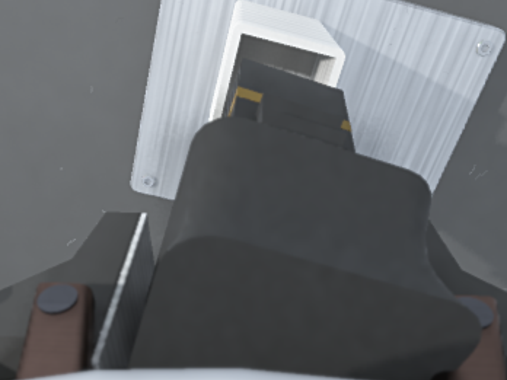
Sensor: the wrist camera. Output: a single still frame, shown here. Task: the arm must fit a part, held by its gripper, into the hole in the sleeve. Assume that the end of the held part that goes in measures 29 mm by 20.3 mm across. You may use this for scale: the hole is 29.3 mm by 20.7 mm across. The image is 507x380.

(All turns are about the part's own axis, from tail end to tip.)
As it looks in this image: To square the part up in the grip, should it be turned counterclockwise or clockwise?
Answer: Counterclockwise

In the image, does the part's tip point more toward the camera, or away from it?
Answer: Away

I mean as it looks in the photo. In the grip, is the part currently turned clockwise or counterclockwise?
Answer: Clockwise
